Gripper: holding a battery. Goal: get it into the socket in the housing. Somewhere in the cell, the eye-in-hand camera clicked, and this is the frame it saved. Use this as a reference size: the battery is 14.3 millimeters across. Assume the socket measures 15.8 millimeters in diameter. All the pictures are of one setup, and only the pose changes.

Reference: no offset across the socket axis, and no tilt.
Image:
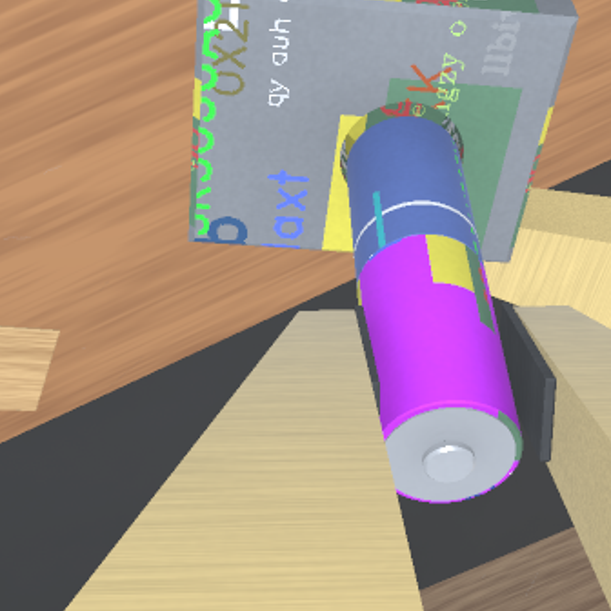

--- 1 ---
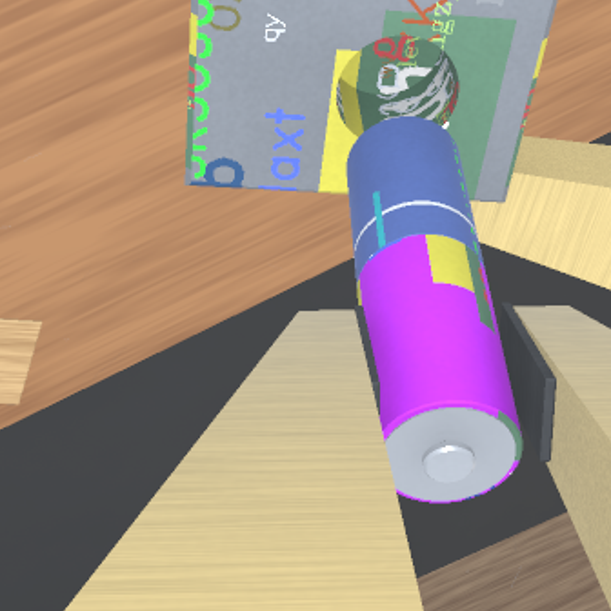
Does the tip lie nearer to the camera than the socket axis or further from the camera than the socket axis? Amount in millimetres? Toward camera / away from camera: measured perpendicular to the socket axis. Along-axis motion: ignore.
further, 5.5 mm
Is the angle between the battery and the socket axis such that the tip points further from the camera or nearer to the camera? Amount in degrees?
0°
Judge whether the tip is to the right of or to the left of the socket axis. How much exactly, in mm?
left, 1.3 mm
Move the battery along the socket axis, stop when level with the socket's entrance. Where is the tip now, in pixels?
[395, 132]
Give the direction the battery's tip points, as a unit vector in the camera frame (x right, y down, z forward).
[-0.02, -0.70, 0.72]

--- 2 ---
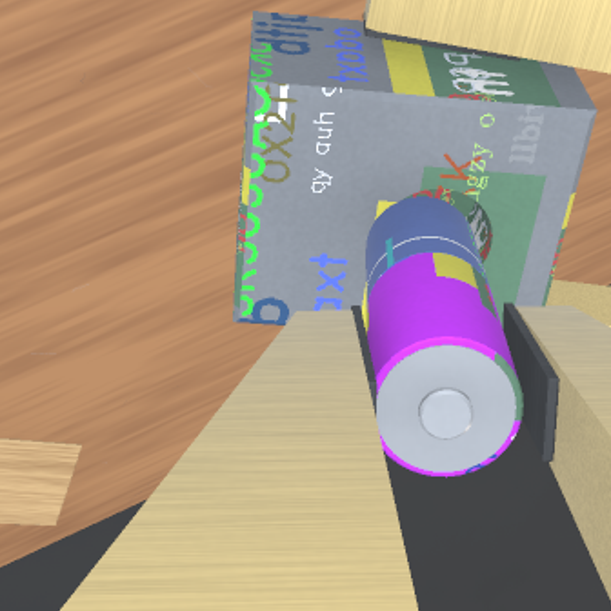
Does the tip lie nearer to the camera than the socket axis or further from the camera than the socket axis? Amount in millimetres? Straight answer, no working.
nearer, 2.5 mm
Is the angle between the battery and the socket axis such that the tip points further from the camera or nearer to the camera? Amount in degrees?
further, 13°
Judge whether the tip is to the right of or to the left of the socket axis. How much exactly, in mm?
left, 2.1 mm
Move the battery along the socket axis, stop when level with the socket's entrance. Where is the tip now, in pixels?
[416, 228]
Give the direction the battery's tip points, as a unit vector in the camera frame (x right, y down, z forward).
[0.05, -0.41, 0.91]
